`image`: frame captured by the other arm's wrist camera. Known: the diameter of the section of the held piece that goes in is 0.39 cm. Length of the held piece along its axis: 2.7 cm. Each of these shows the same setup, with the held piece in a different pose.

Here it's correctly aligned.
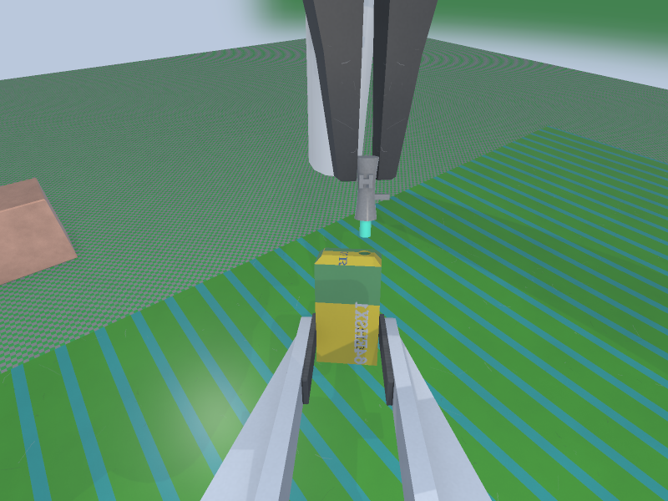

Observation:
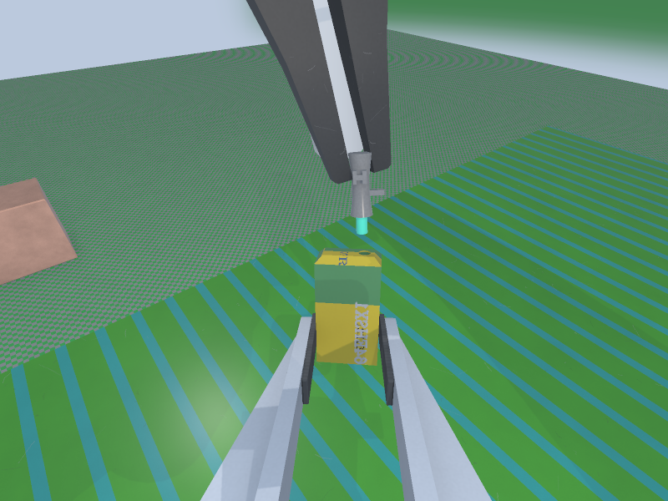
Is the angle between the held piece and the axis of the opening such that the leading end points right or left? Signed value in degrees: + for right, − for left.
3

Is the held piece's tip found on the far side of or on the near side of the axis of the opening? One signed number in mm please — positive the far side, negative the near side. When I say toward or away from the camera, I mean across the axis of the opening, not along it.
-0.9

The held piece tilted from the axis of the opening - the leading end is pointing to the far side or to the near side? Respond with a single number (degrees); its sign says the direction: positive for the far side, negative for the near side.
0

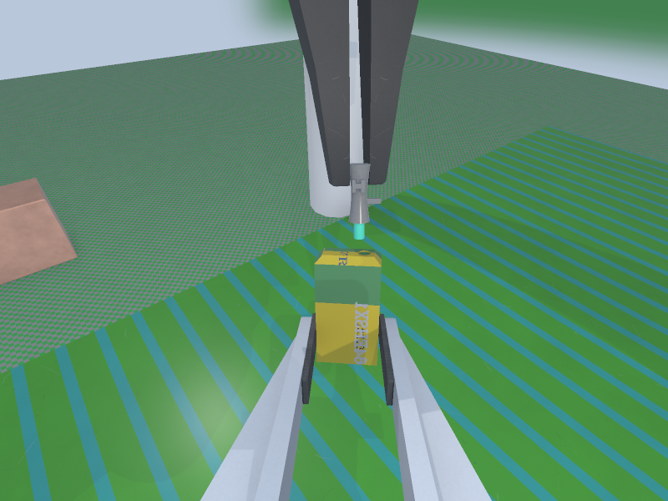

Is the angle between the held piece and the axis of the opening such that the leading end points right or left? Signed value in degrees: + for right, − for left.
1

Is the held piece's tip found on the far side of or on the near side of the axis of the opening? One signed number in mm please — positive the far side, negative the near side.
7.3

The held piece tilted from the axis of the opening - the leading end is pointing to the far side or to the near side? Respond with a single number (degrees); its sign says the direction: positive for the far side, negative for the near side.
-3

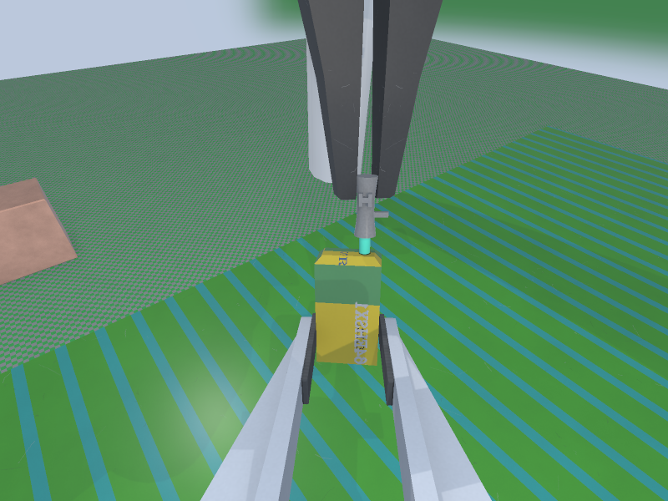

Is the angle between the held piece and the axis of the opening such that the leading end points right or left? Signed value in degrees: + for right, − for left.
0

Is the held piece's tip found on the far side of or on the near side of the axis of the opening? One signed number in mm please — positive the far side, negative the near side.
0.0

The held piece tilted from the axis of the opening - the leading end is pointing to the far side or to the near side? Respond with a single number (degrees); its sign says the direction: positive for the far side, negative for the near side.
0

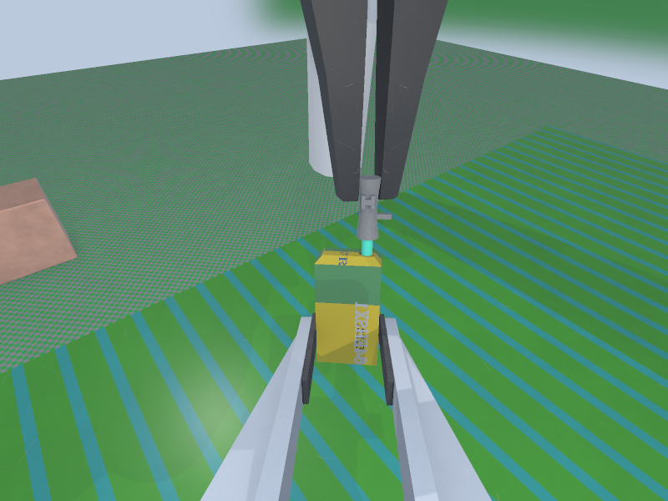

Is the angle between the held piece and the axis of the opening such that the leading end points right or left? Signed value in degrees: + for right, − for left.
0

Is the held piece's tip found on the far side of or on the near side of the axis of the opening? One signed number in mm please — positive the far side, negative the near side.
-1.7

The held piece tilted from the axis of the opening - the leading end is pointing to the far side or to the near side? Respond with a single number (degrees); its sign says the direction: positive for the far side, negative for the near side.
1

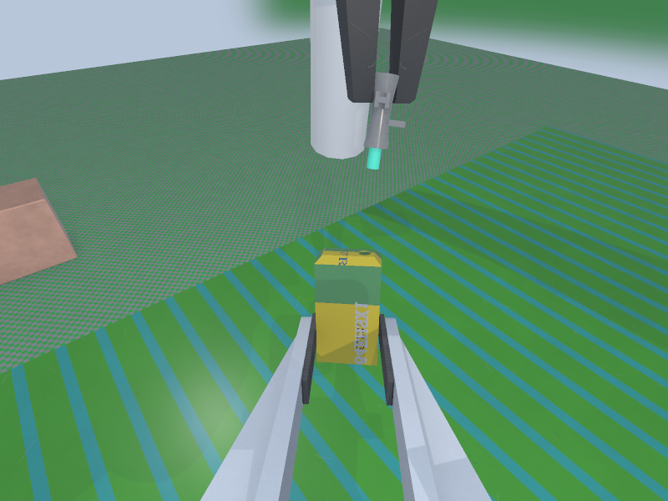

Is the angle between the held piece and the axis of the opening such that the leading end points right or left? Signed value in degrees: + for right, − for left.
-6

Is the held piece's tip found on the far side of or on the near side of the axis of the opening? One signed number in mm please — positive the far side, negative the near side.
-4.8

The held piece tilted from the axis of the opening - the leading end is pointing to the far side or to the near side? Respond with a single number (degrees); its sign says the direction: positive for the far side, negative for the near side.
-2

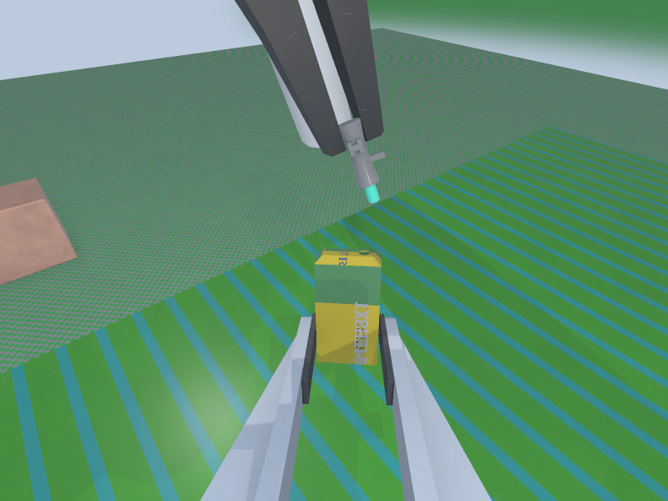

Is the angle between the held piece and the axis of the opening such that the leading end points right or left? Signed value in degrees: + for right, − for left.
19

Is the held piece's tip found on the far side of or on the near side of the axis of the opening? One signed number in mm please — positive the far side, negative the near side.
0.9

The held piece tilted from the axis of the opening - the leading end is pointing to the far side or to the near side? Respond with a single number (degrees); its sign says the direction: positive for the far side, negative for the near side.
7

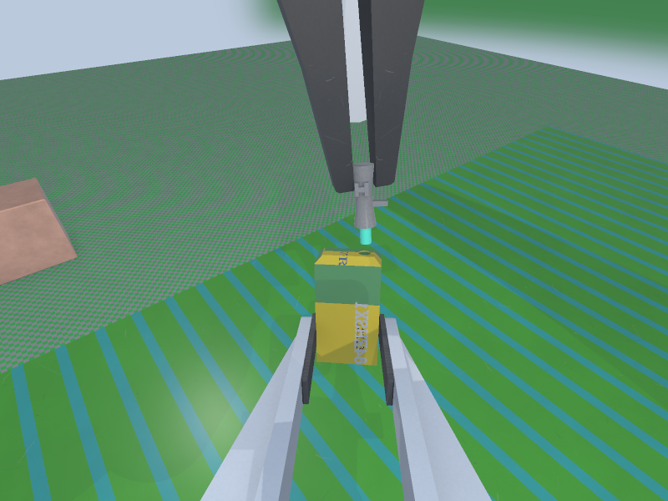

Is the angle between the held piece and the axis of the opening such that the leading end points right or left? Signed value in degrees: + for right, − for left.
4

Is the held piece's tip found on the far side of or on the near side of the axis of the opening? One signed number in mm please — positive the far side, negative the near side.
-1.3

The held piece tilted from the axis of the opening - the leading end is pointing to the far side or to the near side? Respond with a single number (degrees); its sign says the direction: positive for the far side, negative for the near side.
1
